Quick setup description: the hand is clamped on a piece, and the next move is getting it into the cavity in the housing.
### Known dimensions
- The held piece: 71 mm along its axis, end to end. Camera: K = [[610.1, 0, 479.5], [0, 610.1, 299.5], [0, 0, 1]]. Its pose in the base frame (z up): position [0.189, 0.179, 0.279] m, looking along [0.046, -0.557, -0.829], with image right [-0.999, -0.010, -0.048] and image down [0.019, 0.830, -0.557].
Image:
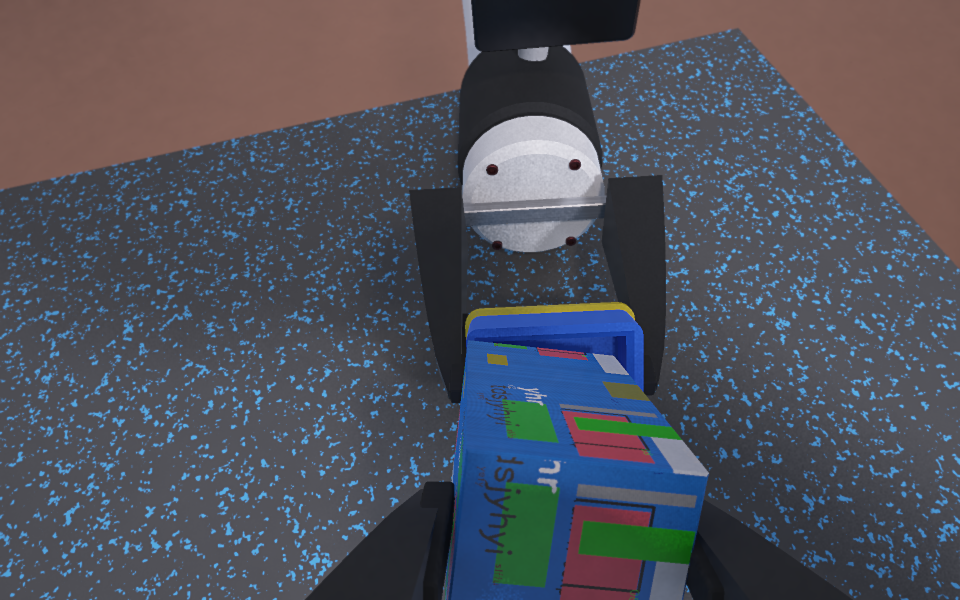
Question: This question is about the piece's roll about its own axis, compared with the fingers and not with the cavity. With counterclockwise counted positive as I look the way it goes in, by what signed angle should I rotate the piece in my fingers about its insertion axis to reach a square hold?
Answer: 7°
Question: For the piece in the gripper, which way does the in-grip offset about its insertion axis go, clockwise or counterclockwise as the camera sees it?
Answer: clockwise
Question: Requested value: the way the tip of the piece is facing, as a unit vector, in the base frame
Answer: [0.06, -0.71, -0.70]
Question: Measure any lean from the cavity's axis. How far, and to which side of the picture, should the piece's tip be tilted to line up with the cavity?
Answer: 3° to the right
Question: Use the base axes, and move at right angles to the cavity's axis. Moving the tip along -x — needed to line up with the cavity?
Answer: yes
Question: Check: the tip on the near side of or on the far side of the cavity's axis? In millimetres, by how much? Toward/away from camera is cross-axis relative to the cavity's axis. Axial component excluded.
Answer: 3 mm to the near side
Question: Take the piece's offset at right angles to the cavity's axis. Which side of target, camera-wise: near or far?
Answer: Near.
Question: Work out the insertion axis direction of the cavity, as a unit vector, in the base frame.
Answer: [0.00, -0.71, -0.70]
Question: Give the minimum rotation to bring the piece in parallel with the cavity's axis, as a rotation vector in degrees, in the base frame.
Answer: [0, 2, -2]
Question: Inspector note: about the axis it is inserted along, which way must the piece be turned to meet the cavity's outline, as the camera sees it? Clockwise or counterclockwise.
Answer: counterclockwise
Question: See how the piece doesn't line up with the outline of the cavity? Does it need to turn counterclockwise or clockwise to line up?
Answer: counterclockwise
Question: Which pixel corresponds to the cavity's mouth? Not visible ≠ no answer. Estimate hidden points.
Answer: (556, 409)
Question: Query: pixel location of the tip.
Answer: (531, 416)
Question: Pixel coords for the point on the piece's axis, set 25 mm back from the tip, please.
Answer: (541, 455)
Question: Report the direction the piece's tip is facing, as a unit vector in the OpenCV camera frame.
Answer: [-0.02, -0.20, 0.98]
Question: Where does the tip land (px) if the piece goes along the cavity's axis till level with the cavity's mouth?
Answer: (530, 404)
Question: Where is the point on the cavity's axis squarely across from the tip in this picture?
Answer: (559, 421)
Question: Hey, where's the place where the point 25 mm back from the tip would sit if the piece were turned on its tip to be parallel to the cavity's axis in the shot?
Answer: (535, 455)
